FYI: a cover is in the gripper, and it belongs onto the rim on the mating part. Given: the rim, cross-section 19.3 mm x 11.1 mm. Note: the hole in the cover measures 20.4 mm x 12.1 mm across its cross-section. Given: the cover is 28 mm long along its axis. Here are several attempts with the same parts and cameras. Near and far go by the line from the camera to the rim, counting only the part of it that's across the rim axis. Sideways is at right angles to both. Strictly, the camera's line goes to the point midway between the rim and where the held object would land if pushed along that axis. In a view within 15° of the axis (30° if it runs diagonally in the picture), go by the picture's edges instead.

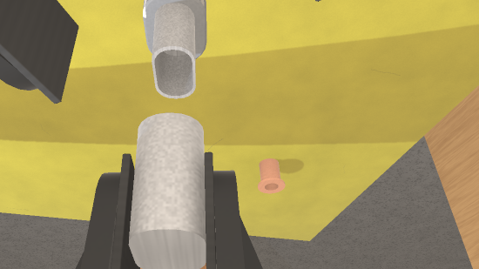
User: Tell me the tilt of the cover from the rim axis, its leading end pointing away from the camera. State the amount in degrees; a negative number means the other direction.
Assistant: 0

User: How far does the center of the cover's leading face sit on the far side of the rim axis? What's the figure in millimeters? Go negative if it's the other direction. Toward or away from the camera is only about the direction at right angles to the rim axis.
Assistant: 0.0

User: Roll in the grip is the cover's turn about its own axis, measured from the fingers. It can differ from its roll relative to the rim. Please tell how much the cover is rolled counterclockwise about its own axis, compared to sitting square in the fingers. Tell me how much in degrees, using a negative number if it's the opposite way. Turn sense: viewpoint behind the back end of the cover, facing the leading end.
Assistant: 0

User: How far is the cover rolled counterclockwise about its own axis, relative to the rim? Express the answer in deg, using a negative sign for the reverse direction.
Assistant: 0

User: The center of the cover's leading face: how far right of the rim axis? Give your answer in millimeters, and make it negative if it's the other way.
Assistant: 0.0
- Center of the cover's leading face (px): [172, 143]
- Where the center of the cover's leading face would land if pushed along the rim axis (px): [174, 74]
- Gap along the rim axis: 22.9 mm

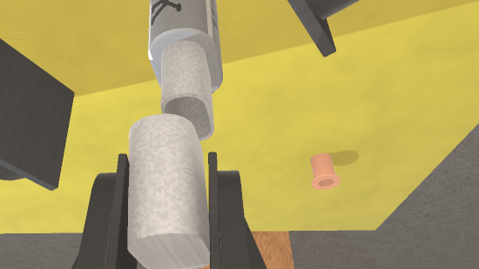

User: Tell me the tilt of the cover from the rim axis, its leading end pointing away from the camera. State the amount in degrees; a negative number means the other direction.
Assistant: -1

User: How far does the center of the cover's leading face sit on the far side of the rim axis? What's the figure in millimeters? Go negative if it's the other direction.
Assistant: 1.2

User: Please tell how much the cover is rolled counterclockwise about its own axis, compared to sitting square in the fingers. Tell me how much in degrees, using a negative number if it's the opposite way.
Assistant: 10

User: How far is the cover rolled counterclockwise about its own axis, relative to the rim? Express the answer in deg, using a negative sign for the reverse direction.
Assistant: 1

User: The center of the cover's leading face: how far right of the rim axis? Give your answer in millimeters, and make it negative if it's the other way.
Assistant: -5.2
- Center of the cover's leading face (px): [167, 142]
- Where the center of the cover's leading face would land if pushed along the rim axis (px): [167, 123]
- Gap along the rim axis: 5.9 mm

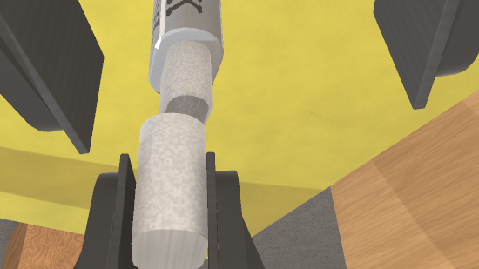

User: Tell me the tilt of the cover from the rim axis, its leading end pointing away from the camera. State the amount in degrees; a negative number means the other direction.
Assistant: 0

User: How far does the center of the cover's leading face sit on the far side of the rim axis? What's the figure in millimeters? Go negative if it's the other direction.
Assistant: 1.9

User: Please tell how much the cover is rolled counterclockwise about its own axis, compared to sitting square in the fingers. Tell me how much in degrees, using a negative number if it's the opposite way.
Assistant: -7

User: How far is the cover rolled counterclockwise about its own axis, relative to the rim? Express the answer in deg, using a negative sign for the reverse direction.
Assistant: 8

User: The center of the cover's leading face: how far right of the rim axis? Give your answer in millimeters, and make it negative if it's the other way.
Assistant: -2.7
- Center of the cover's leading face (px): [172, 143]
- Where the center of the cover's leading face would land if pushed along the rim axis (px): [172, 123]
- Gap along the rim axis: 6.1 mm

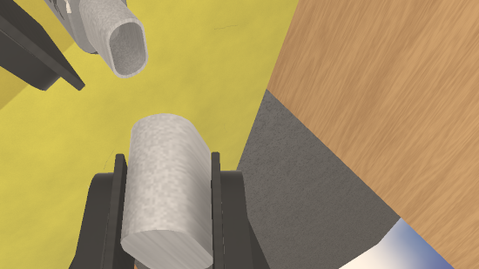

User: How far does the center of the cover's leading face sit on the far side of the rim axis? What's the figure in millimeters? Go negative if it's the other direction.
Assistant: 0.9

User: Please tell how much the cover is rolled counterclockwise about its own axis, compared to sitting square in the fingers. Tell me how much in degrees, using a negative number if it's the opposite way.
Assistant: 21

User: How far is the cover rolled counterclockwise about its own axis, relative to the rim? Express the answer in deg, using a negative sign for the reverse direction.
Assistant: 21

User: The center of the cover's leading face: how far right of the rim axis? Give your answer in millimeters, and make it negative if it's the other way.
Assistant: -6.4
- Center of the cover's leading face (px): [172, 143]
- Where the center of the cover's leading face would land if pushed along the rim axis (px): [111, 66]
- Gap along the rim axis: 32.0 mm

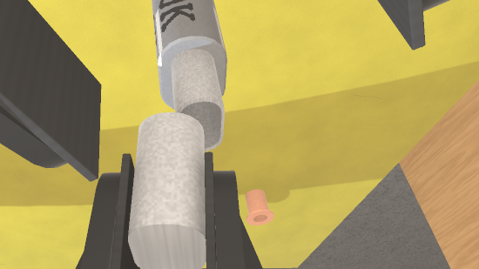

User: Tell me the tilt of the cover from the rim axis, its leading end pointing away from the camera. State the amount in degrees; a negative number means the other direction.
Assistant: 0

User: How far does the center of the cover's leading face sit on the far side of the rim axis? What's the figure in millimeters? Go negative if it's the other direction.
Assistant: 1.9

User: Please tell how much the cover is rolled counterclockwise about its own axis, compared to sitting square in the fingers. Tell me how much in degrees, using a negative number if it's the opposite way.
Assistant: 0

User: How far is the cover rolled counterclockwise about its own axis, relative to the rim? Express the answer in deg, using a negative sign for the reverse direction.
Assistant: 1

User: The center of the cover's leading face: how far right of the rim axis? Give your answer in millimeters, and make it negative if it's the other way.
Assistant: -7.2
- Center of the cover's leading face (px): [172, 144]
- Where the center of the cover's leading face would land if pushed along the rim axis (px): [171, 136]
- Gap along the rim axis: 2.7 mm

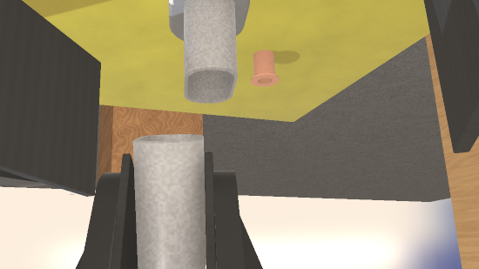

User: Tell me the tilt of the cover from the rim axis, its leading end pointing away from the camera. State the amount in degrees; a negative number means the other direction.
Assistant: -21

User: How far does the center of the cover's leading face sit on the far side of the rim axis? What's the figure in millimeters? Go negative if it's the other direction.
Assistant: 4.2

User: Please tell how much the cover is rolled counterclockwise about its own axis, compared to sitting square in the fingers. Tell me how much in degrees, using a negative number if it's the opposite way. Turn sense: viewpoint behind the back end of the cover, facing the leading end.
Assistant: 0

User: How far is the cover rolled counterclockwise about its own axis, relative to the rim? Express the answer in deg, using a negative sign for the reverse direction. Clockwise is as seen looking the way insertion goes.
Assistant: 3

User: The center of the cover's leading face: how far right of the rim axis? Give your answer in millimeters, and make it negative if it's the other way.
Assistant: -9.0
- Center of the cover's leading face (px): [169, 137]
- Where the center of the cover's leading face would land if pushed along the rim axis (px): [169, 94]
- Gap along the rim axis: 10.2 mm

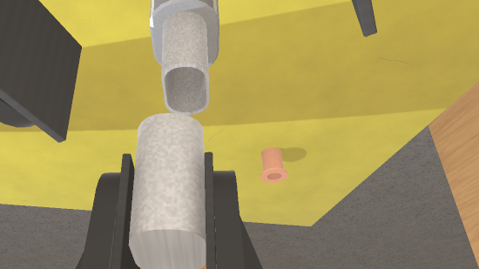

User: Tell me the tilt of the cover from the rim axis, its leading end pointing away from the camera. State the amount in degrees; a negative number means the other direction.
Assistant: 3

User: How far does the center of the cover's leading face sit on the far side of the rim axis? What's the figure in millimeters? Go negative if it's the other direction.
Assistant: 4.5

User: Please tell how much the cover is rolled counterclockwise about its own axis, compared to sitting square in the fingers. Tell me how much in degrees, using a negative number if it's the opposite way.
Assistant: 0

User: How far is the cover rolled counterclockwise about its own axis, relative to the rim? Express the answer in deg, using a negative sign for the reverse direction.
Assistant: 0

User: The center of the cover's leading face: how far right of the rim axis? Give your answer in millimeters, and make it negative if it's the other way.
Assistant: -3.3
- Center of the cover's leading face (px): [172, 143]
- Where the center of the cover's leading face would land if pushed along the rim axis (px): [172, 102]
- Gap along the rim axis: 12.3 mm

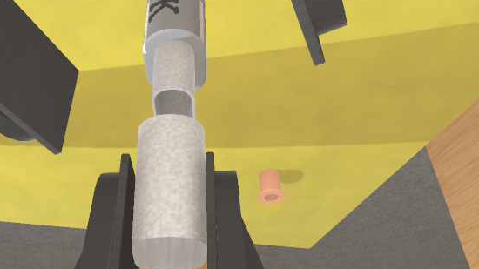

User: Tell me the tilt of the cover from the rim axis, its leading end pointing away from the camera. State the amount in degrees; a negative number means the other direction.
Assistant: -4

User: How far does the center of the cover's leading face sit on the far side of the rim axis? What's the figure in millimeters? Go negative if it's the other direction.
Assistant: -6.6

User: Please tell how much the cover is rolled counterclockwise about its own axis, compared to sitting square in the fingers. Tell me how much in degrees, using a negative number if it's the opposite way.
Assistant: -4

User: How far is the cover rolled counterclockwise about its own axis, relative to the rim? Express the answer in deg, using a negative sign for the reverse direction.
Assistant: -4

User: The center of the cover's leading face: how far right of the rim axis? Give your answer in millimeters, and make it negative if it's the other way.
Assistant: -0.5
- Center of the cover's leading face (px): [171, 141]
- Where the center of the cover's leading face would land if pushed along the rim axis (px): [172, 94]
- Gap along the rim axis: 15.0 mm
